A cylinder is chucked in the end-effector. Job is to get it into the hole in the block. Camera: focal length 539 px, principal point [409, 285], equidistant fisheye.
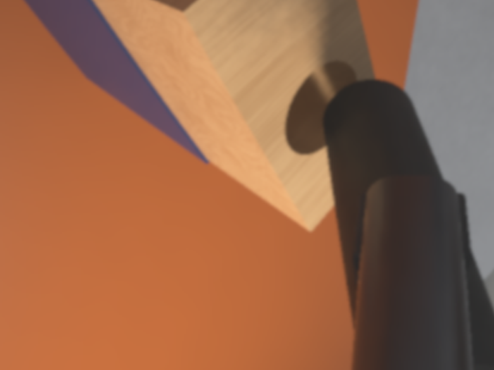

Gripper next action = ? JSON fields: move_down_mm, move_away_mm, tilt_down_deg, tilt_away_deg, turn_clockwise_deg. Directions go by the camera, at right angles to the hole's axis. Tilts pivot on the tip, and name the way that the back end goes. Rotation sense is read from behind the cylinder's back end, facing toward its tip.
{"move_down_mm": 4.7, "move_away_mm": -12.3, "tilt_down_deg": -23, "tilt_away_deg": 36, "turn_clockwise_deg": 0}
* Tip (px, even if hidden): [368, 116]
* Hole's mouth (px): [322, 108]
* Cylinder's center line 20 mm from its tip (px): [377, 150]
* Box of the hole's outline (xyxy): [284, 60, 357, 155]
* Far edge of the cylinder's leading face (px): [391, 141]
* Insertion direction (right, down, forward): [-0.79, -0.54, 0.29]
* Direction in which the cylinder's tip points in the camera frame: [-0.19, -0.74, 0.64]
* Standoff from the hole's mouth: 9.1 mm
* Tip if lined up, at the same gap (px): [344, 120]
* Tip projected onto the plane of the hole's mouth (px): [347, 106]
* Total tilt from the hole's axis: 42.2 deg
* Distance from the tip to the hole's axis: 13.2 mm
